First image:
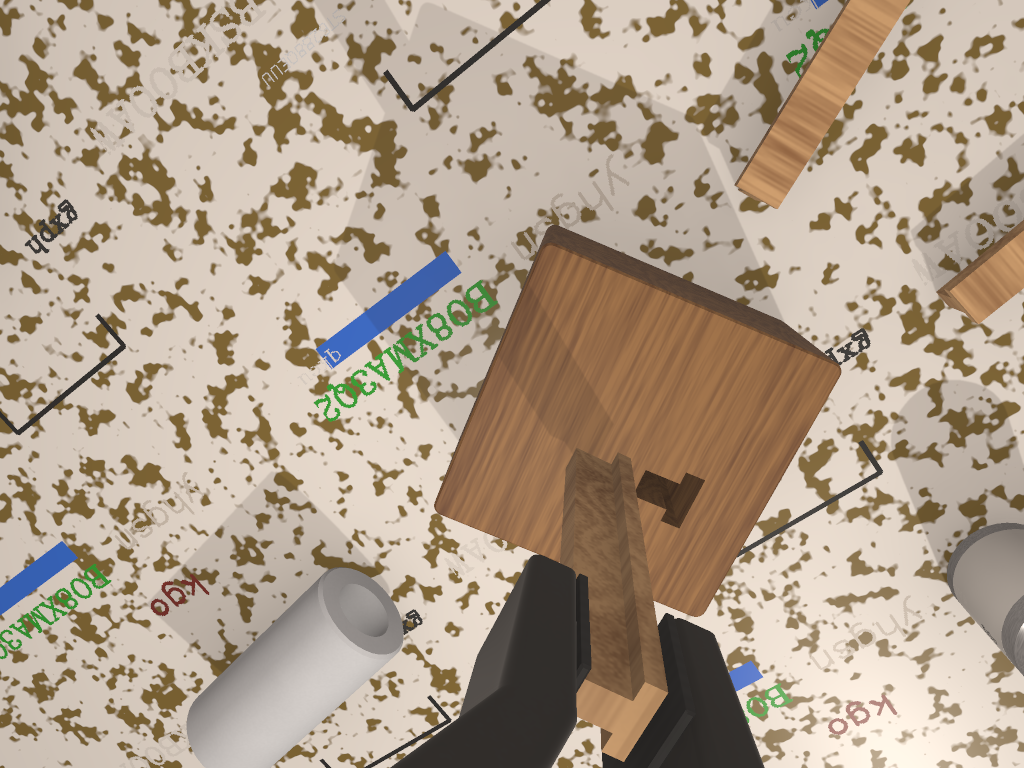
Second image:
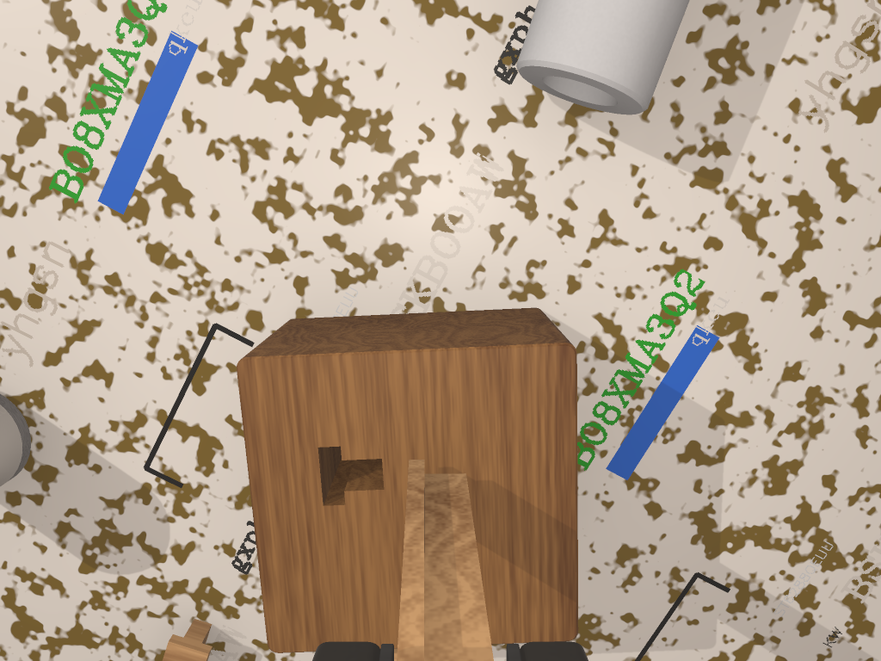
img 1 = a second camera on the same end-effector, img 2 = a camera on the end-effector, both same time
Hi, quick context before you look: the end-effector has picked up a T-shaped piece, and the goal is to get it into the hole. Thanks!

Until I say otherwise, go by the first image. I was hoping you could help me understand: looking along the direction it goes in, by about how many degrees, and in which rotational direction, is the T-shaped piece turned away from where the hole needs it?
3° clockwise
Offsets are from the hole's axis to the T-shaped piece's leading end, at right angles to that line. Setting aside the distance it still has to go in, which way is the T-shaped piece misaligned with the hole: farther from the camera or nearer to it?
Nearer
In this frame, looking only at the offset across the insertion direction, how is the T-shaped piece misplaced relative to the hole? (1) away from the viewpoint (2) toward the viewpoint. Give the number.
2
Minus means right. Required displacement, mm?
-15 mm
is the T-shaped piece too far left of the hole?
yes
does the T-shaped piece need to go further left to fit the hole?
no
